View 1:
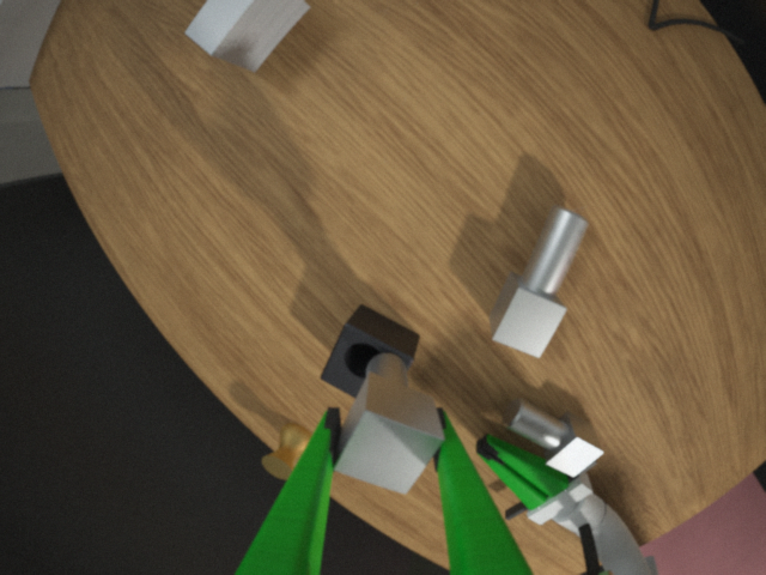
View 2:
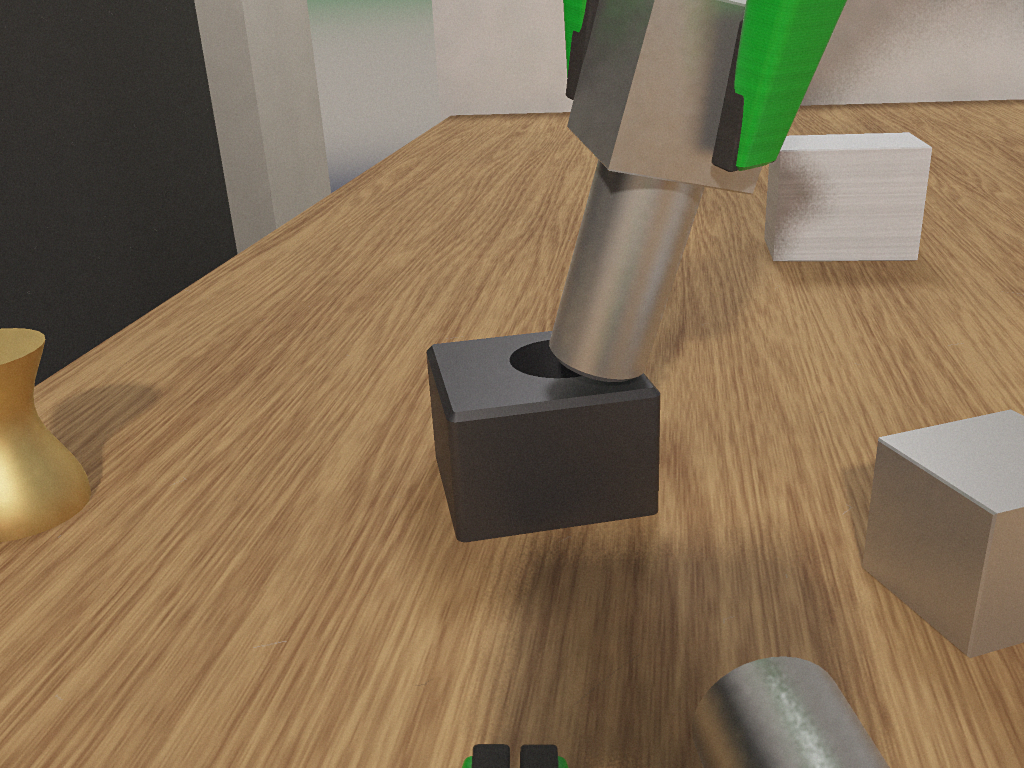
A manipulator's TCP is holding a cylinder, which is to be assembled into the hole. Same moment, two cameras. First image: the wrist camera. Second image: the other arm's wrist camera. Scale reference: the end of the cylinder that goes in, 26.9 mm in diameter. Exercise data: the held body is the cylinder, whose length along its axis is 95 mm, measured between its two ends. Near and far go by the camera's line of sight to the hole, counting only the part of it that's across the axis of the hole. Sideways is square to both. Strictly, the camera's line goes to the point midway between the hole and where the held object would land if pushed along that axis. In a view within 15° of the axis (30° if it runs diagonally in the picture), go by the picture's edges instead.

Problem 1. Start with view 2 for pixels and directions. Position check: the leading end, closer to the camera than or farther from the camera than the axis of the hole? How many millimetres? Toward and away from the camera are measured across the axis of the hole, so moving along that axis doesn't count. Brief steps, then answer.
View 2: leading end at (595, 361), hole at (561, 357)
View 1: leading end at (386, 370), hole at (364, 361)
Let g be the gap along the axis, d the offset away from view 2's camera, and s the offset to the right in view 2
s ≈ 9.5 mm
In view 2 it looks -1.2 mm out along the axis: 0.93 g + 0.38 d - 0.01 s = -1.2
In view 1 it looks 16.3 mm across the axis (right is positive): -0.97 d + 0.26 s = 16.3
Solving: g = 4.6 mm, d = -14.3 mm
Answer: 14.3 mm closer
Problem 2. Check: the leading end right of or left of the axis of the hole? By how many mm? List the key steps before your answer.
Leading end at (595, 361), hole at (561, 357)
Gap along the axis ≈ 4.6 mm
Pushed straight in, it lands at (595, 376)
Its miss has a component of 34.0 px right
Scale that way ≈ 3.57 px/mm
Offset = 34.0 / 3.57 = 9.5 mm
Answer: 9.5 mm right
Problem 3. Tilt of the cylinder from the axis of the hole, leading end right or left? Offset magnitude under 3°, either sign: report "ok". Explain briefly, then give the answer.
Leading end at (595, 361)
50 mm back along its center line: (648, 183)
If it were straight, that would be at (593, 175)
The difference has a component of 54.5 px right
At about 4.06 px/mm, that's 54.5 / 4.06 = 13.4 mm
Its back end leans asin(13.4 / 50) = 16° that way, so its leading end points left
Answer: Left
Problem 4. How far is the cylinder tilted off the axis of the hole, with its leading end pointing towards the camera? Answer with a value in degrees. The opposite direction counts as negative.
-3
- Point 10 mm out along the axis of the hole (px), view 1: (360, 369)
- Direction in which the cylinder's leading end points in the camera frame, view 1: [0.01, -0.16, 0.99]
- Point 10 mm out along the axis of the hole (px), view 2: (560, 324)
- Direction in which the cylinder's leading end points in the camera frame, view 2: [-0.22, 0.86, 0.46]
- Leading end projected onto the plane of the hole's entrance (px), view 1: (387, 366)
